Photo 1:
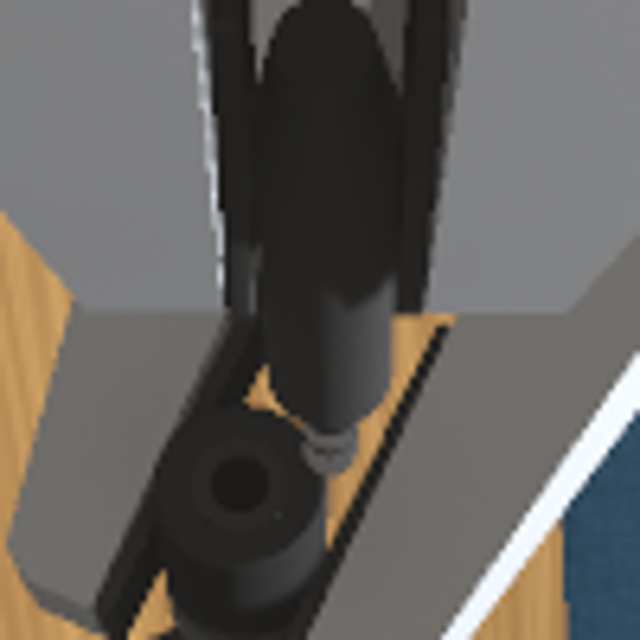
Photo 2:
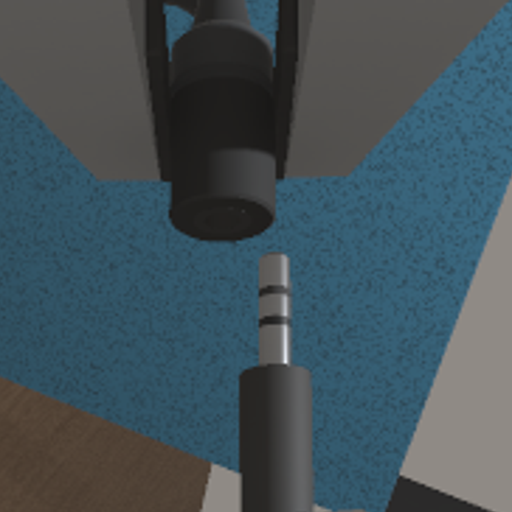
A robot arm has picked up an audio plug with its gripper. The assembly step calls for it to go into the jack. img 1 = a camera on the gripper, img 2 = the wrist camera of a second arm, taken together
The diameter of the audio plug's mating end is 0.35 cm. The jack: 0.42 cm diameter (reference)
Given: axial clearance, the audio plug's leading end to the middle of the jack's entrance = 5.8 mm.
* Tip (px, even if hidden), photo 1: [331, 454]
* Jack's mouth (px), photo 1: [240, 484]
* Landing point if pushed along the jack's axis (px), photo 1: [330, 486]
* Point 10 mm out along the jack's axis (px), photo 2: [223, 300]
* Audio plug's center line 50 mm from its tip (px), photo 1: [324, 76]
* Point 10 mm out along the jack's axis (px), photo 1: [236, 428]
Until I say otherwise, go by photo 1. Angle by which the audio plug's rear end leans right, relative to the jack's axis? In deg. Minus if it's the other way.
-0.9
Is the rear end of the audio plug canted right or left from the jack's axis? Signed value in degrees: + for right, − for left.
-0.9
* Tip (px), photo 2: [274, 256]
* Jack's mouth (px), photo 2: [222, 220]
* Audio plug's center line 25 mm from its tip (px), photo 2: [276, 473]
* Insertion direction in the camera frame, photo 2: [0.01, -0.96, 0.27]
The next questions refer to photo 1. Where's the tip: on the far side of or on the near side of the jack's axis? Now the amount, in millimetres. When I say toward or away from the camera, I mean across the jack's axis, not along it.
Near side, 0.3 mm
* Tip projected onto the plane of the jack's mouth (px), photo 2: [273, 209]
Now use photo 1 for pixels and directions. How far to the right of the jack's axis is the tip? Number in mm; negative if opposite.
+6.2
